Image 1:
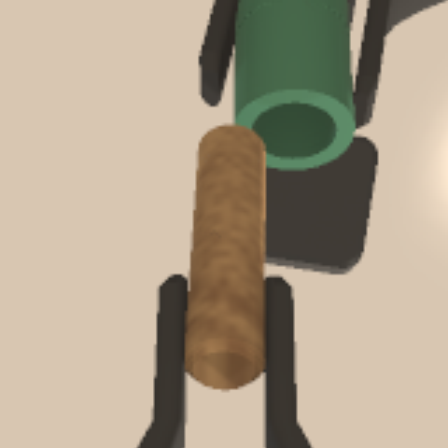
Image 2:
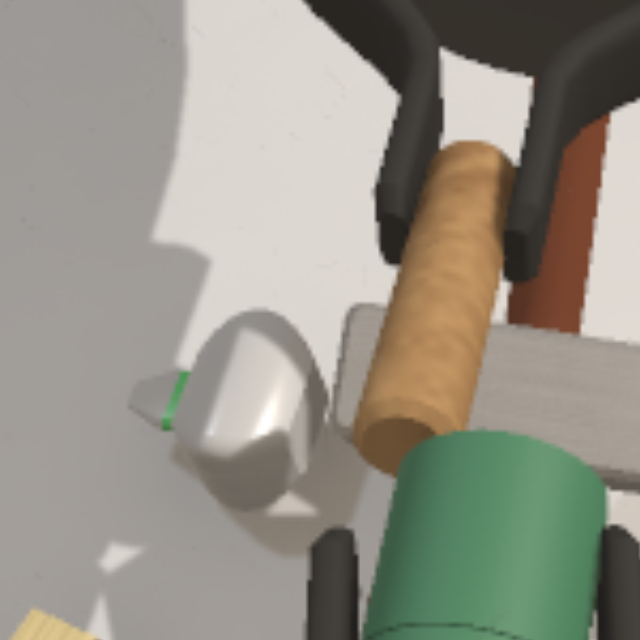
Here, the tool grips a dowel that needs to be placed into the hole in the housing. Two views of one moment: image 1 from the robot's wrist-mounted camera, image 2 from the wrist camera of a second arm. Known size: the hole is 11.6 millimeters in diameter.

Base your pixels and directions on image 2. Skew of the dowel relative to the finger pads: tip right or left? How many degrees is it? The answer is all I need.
Right, 1.3°
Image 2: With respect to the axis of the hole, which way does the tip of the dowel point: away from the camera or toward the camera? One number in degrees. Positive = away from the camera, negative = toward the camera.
-11.4
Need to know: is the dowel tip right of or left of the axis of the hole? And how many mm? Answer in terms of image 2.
Left, 8.2 mm
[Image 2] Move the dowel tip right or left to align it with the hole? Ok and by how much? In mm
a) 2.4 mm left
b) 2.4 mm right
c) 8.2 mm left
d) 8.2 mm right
d
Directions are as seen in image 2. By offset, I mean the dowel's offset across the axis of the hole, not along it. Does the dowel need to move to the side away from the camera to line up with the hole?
No
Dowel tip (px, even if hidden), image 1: (231,146)
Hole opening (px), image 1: (294,131)
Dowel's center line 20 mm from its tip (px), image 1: (228,254)
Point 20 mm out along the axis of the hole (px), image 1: (296,256)
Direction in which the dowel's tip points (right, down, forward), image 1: [0.01, -0.77, 0.63]
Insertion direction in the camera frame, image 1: [0.00, -0.88, 0.47]
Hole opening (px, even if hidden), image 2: (502,493)
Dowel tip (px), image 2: (404,449)
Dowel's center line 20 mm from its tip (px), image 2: (445,291)
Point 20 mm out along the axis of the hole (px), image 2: (539,294)
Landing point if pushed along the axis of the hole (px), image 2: (396,483)
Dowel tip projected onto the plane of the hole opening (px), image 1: (232,127)
